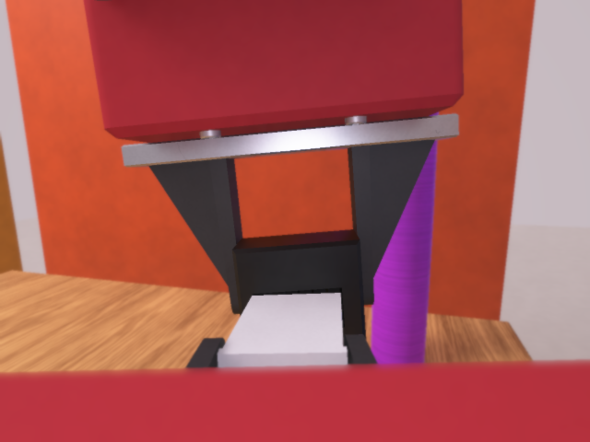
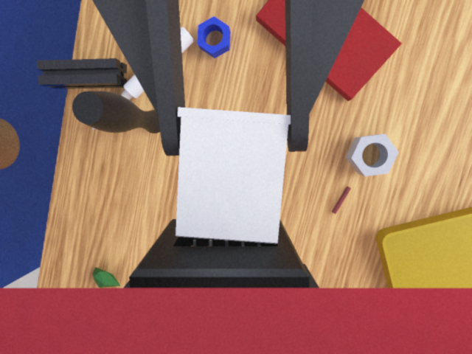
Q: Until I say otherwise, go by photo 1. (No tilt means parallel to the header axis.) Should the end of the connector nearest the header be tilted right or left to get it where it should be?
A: left
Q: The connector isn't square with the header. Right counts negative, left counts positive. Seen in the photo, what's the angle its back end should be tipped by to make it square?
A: -4°
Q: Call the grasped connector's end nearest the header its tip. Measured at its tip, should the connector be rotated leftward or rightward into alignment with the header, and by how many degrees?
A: Leftward, 4°
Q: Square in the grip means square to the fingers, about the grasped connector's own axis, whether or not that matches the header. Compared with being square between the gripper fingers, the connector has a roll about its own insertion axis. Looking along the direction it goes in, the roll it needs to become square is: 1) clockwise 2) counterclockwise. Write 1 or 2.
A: 1
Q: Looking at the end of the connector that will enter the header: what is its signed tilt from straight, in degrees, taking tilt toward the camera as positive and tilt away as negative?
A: 2°
